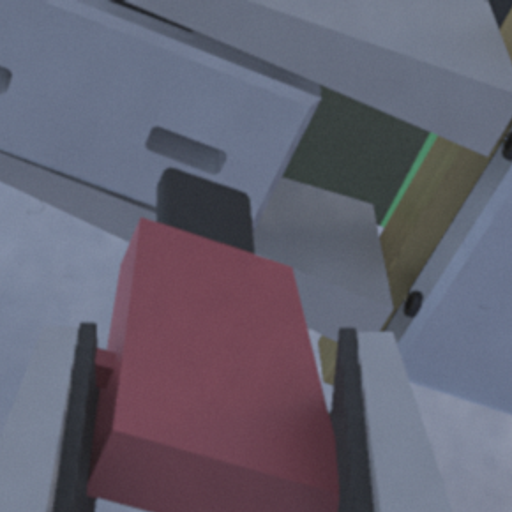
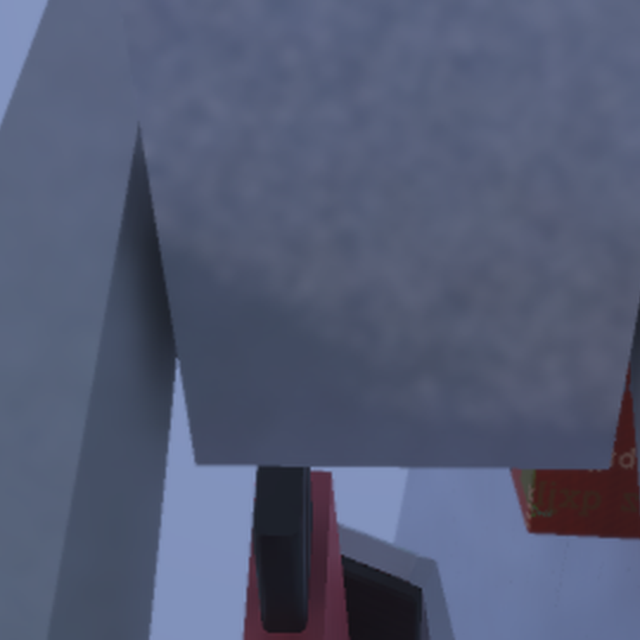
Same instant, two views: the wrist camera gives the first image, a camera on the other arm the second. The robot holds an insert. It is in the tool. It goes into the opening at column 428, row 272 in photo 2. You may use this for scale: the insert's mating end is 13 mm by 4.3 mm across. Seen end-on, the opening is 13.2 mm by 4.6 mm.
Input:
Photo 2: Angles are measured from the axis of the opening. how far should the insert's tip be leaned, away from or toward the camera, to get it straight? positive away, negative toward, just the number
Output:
-3°

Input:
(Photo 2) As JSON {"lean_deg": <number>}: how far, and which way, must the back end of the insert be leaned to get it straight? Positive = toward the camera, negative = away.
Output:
{"lean_deg": -3}

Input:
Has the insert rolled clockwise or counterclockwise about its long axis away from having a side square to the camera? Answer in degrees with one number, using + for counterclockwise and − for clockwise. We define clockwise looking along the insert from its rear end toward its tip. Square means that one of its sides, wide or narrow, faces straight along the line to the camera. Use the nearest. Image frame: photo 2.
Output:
8

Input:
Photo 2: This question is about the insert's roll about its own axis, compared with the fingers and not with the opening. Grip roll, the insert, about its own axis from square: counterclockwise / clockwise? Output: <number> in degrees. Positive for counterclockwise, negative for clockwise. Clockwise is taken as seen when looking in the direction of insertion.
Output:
-21

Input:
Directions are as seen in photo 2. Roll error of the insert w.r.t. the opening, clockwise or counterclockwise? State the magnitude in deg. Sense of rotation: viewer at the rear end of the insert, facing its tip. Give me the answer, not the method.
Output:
0°

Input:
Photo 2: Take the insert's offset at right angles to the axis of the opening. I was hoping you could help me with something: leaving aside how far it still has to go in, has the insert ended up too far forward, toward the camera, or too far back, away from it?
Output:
back

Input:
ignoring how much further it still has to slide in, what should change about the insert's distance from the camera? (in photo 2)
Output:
make it closer
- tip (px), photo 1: (203, 192)
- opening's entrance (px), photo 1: (186, 150)
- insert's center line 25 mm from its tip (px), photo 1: (207, 299)
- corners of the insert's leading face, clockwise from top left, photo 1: (166, 165), (250, 193), (238, 218), (156, 190)
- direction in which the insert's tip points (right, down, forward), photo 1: [-0.01, -0.72, 0.70]
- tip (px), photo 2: (280, 471)
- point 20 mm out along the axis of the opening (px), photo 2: (424, 407)
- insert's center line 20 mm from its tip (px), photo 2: (288, 579)
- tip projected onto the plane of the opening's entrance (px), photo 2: (259, 255)
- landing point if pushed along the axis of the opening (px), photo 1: (207, 78)

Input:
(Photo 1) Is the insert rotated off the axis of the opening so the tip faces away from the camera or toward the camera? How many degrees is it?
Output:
1° toward

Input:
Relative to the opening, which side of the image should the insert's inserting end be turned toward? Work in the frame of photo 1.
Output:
Right

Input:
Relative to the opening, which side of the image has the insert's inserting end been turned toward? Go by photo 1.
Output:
Left
